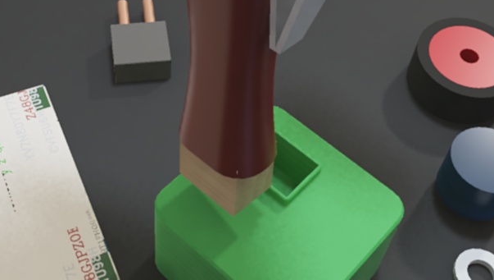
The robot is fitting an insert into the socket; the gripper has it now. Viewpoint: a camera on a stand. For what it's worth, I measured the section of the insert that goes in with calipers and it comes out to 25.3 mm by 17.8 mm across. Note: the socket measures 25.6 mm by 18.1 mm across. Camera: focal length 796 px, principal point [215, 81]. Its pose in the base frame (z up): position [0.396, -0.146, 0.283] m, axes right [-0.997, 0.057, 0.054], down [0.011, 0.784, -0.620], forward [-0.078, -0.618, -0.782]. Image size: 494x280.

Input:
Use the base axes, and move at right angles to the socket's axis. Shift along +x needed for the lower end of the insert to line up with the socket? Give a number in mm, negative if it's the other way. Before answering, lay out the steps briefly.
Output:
Move right ≈ 15.7 mm, along [-0.98, 0.22, 0.00]
Move to the far side ≈ 17.2 mm, along [-0.22, -0.98, 0.00]
x: 15.7 × -0.98 + 17.2 × -0.22 = -19.2 mm
Answer: -19.2

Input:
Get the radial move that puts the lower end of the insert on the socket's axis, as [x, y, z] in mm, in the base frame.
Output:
[-19.1, -13.2, 0.0]

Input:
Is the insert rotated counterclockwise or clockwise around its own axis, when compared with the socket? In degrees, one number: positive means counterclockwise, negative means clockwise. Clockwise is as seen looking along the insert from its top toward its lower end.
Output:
-3

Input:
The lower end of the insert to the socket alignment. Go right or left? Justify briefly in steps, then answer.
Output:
Lower end at [225, 181], socket at [275, 159]
Gap along the axis ≈ 7.3 mm
Pushed straight in, it lands at [223, 192]
Its miss has a component of 45.1 px left
Scale that way ≈ 2.88 px/mm
Offset = 45.1 / 2.88 = 15.7 mm
Answer: right

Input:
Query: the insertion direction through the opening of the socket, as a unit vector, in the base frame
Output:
[0.00, 0.00, -1.00]

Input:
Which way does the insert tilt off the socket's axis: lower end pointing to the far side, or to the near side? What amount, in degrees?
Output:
near side, 8°

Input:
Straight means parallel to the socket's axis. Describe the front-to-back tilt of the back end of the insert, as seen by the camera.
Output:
Leaning away from the camera

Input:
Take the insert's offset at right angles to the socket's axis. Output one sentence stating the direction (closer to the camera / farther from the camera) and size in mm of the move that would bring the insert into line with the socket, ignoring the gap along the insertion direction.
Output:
Move it 17.2 mm farther from the camera.

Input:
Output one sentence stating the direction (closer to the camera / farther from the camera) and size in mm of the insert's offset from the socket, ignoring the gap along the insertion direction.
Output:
The insert is 17.2 mm closer to the camera.

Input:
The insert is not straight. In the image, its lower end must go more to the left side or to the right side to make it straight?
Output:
left

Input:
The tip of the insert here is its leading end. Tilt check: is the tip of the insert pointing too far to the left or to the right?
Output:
right
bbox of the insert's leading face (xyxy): [182, 149, 268, 216]
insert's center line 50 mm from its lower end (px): [231, 71]
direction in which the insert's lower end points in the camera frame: [-0.03, 0.73, 0.69]
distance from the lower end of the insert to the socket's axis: 23.2 mm
